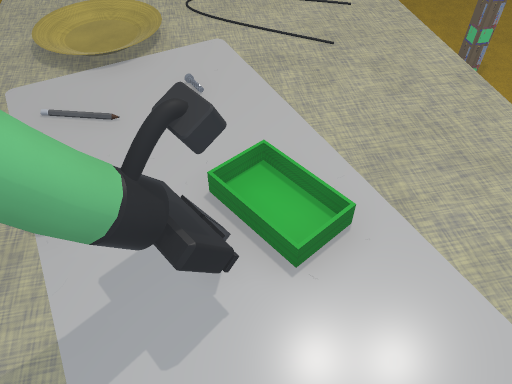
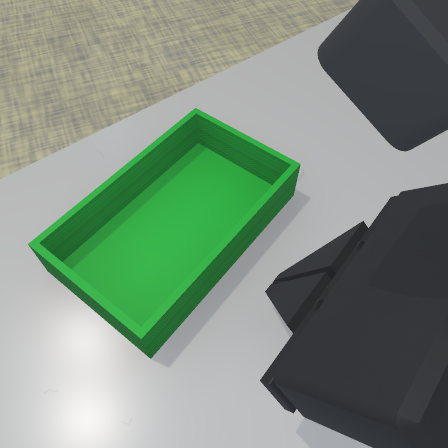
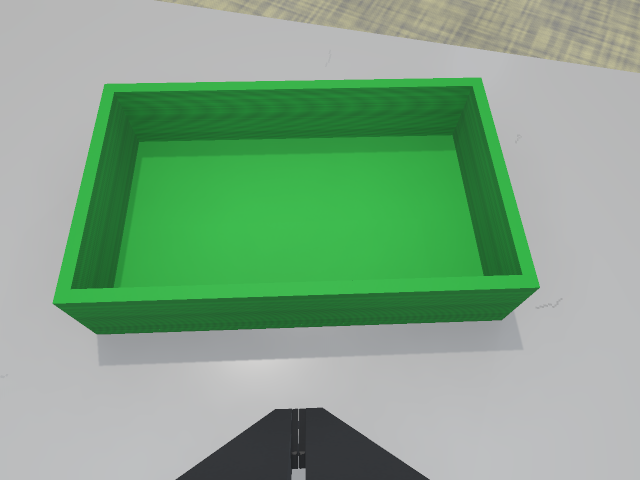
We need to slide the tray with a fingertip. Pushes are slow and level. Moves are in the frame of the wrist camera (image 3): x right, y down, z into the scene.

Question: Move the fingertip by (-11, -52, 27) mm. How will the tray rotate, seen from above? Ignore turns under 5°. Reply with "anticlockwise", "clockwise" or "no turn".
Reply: clockwise
